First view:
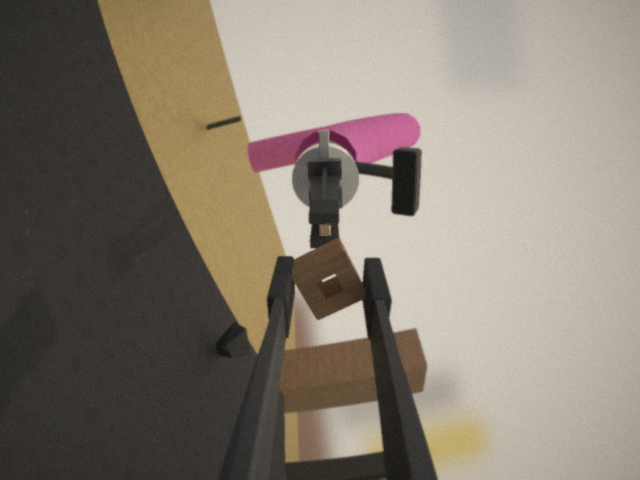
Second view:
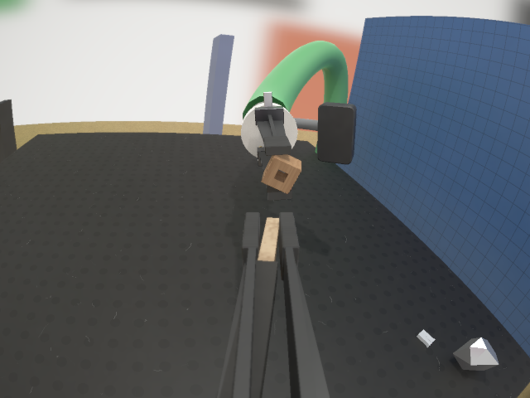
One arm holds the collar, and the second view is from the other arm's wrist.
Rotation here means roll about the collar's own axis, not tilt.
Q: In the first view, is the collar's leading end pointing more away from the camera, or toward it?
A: away

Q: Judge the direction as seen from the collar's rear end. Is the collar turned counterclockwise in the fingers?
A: yes

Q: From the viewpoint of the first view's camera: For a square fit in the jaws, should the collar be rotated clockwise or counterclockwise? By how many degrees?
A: 27° clockwise

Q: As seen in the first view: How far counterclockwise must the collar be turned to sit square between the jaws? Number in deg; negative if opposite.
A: -27

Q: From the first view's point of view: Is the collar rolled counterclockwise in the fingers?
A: yes
